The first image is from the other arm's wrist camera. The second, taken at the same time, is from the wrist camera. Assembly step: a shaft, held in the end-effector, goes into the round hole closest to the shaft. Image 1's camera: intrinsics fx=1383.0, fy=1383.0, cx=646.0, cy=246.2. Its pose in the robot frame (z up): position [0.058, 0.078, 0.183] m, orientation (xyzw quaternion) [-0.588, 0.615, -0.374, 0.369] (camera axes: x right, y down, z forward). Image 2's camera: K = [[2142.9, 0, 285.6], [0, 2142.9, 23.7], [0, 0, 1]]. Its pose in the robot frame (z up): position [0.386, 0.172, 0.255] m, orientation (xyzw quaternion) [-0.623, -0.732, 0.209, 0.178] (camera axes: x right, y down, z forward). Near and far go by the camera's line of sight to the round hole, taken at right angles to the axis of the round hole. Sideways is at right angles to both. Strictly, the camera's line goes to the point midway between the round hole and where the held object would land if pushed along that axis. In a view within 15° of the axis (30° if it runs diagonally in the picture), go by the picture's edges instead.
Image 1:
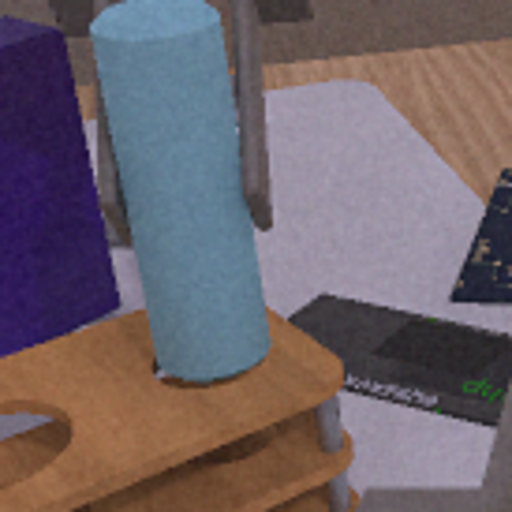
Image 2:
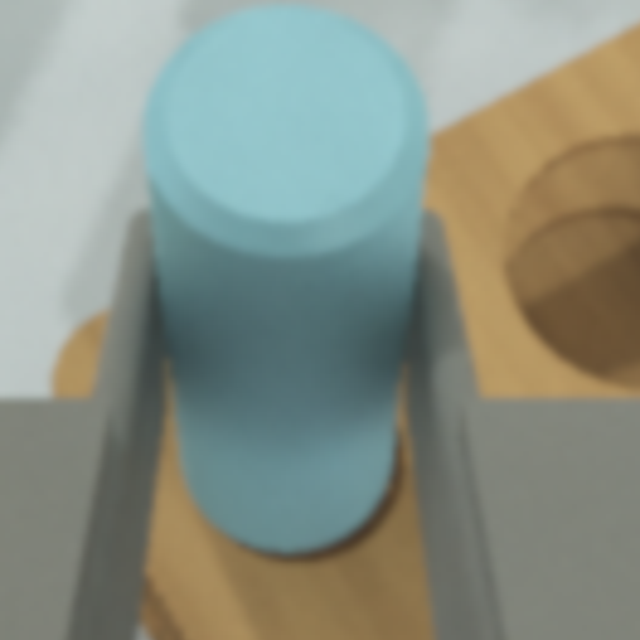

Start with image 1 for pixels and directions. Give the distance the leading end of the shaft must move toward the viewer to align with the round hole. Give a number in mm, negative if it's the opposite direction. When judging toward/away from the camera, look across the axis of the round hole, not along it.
-1
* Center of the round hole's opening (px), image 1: (209, 358)
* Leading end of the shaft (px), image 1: (216, 358)
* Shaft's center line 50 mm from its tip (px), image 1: (175, 131)
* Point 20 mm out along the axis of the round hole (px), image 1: (194, 272)
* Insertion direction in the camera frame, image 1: [0.01, 0.89, 0.45]
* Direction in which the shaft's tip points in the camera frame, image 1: [0.01, 0.89, 0.45]
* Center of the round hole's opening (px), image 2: (298, 458)
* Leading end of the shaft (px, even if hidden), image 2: (286, 454)
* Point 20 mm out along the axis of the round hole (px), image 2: (299, 385)
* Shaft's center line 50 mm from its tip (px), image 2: (286, 247)
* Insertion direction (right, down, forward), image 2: [0.00, 0.53, 0.85]
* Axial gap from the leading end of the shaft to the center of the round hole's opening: 0 mm
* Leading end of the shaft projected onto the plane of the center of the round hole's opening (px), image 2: (286, 455)
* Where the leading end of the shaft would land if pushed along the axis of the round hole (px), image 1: (216, 359)
